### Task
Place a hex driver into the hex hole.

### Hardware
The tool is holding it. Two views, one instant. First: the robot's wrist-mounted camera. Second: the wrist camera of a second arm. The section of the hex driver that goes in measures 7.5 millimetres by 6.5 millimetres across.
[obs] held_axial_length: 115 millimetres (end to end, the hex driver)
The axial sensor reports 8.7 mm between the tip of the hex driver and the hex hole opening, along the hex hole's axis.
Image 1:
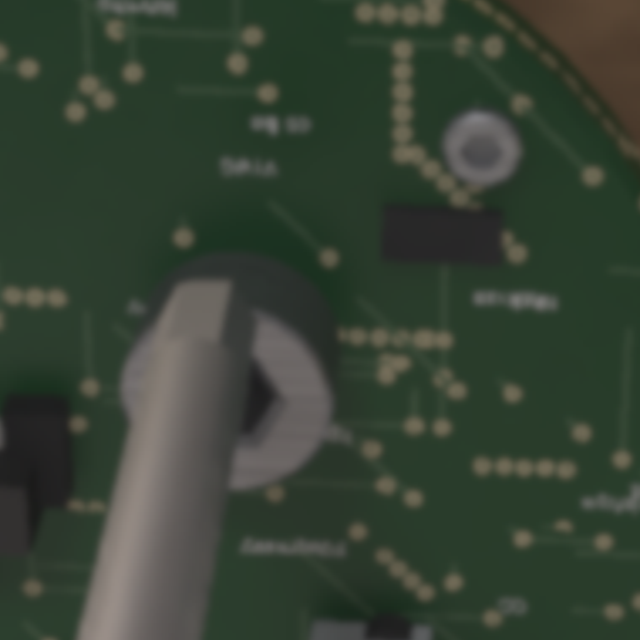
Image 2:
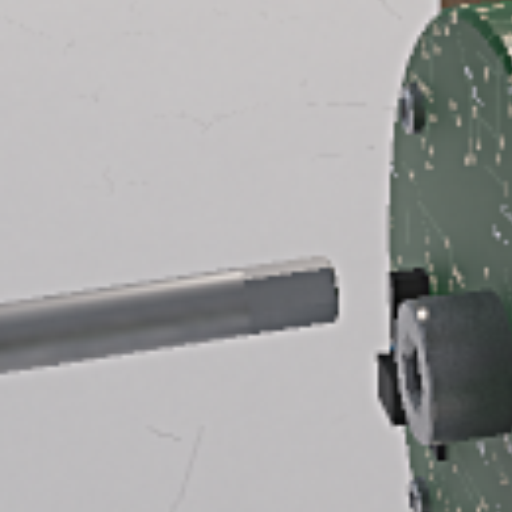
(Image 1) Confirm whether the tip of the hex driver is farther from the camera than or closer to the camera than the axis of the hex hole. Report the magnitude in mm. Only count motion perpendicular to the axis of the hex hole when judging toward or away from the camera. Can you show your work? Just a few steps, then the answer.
Image 1: tip at (209, 317), hex hole at (226, 401)
Image 2: tip at (333, 288), hex hole at (412, 373)
Let g be the gap along the axis, d the offset away from image 1's camera, and s the offset to the right in image 1
s ≈ -2.8 mm
In image 1 it looks -5.8 mm out along the axis: 0.49 g + 0.87 d + 0.01 s = -5.8
In image 2 it looks 7.3 mm out along the axis: 0.98 g + 0.14 d - 0.16 s = 7.3
Solving: g = 8.6 mm, d = -11.5 mm
Answer: 11.5 mm closer

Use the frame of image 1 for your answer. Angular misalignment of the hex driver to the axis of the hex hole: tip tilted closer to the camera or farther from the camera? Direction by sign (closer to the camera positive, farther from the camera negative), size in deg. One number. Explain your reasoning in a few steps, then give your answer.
Tip at (209, 317)
30 mm back along its center line: (164, 528)
If it were straight, that would be at (155, 520)
The difference has a component of 5.8 px farther from the camera
At about 12.73 px/mm, that's 5.8 / 12.73 = 0.5 mm
Its tail end leans asin(0.5 / 30) = 1° that way, so its tip points closer to the camera
Answer: 1

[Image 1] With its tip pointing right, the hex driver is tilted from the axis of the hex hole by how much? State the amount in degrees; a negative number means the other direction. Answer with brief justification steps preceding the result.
Tip at (209, 317)
30 mm back along its center line: (164, 528)
If it were straight, that would be at (155, 520)
The difference has a component of 9.9 px right
At about 15.15 px/mm, that's 9.9 / 15.15 = 0.7 mm
Its tail end leans asin(0.7 / 30) = 1° that way, so its tip points left
Answer: -1

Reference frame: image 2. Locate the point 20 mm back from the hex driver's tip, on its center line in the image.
(152, 315)

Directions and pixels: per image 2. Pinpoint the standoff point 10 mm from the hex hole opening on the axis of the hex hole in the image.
(325, 384)

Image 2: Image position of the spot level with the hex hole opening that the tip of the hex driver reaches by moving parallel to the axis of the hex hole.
(410, 278)

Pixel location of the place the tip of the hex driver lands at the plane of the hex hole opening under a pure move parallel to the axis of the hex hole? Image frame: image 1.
(222, 267)

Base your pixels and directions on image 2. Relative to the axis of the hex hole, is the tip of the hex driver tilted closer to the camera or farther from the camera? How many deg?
0 degrees

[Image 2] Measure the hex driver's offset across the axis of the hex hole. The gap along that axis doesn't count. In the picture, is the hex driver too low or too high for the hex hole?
It's too high in the picture.

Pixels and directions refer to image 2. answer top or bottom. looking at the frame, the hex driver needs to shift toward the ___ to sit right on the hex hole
bottom
